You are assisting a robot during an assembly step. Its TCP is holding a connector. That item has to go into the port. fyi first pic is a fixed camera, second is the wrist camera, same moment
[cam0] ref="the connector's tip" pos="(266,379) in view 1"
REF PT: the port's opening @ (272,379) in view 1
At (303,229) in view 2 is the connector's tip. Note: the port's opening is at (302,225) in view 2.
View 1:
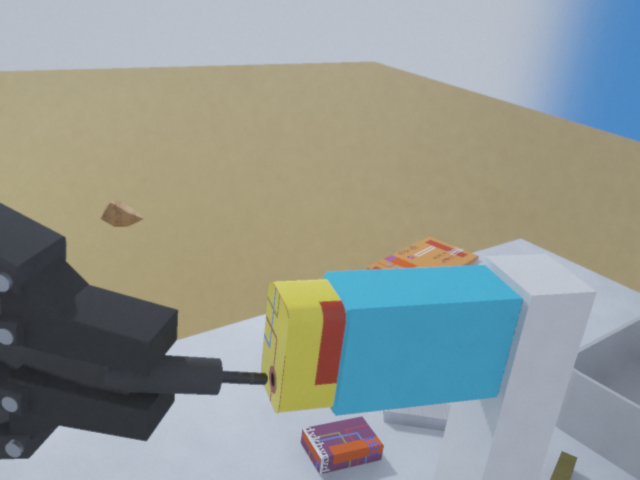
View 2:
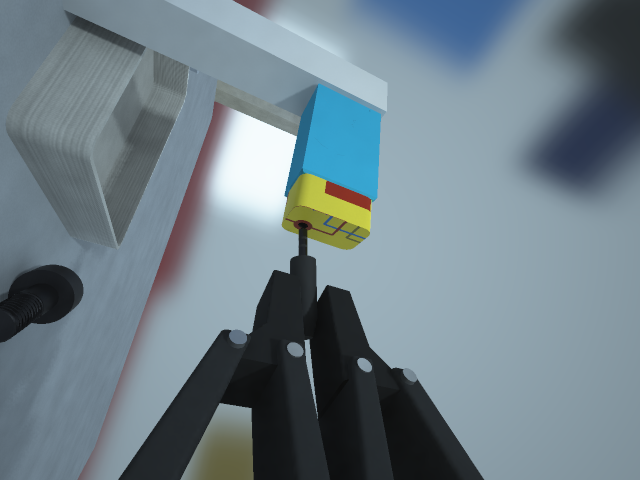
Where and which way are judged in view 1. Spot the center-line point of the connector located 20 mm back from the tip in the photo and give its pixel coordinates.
(196,375)
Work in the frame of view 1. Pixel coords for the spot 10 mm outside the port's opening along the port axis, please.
(237,382)
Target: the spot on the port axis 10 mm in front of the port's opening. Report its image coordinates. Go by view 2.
(299,246)
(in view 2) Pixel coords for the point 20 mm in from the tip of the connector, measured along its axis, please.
(303,275)
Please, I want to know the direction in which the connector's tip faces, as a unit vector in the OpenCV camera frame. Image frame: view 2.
[-0.03, -0.89, 0.46]
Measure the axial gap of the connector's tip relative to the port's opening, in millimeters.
1.8
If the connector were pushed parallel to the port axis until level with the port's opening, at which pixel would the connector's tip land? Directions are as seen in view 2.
(303,225)
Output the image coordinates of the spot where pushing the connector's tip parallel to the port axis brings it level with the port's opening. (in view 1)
(272,378)
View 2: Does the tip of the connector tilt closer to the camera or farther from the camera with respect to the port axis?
closer
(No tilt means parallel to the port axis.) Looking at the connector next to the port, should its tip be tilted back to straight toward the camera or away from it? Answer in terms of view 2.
Its tip should be tilted back away from the camera.
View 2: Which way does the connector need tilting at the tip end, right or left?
Right
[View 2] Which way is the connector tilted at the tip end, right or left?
Left
